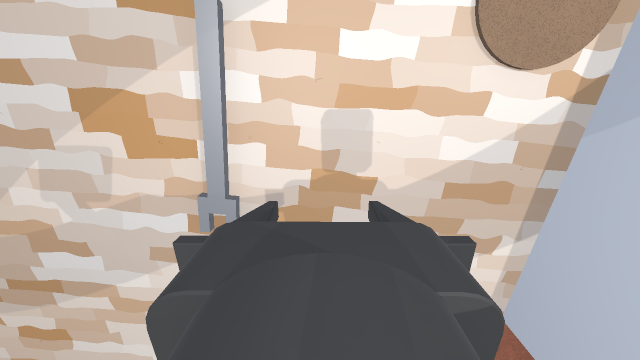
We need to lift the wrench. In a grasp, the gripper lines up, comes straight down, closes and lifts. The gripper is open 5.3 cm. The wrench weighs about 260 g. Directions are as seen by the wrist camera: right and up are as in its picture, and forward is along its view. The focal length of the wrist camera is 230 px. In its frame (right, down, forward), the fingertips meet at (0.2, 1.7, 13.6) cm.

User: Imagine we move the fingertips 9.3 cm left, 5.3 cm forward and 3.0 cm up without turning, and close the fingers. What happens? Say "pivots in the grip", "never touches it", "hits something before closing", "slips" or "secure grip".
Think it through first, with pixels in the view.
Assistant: Open fingertips: (176, 164) and (241, 163)
Their height above the table: 2.0 cm
Way in: clear.
Between the pads: nothing. They close 1.0 cm short of it.
Answer: never touches it
